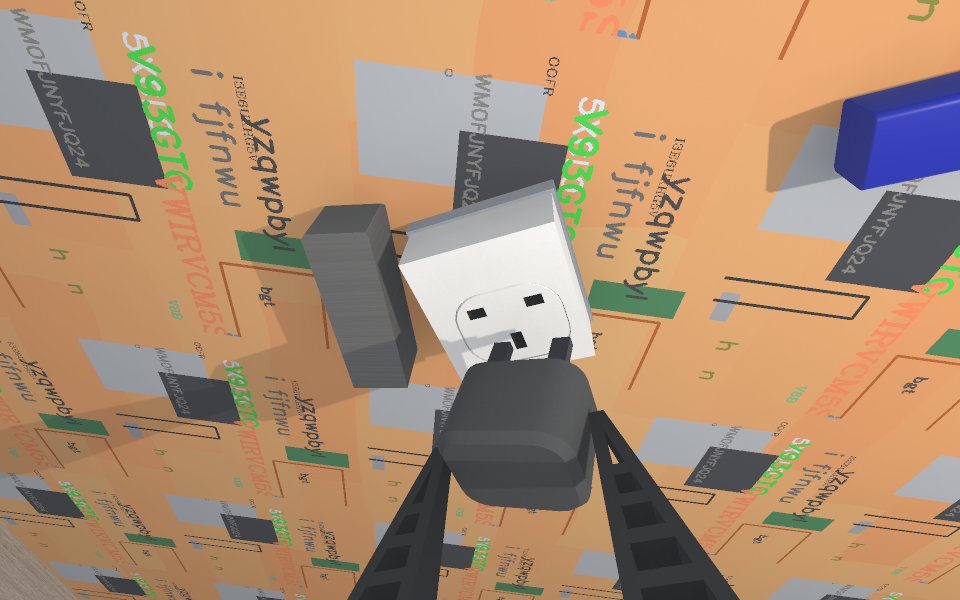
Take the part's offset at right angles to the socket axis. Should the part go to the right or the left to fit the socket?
It should go to the left.
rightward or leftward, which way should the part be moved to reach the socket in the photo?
leftward
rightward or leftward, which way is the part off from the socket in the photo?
rightward
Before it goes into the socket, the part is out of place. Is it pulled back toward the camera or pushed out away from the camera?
Pushed out
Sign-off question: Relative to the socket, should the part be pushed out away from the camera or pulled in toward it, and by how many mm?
In toward the camera, 7.8 mm
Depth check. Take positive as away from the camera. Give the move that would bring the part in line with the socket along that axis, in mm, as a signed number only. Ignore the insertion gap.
-7.8
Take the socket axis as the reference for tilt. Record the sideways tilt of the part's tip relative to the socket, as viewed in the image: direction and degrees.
Right, 12°
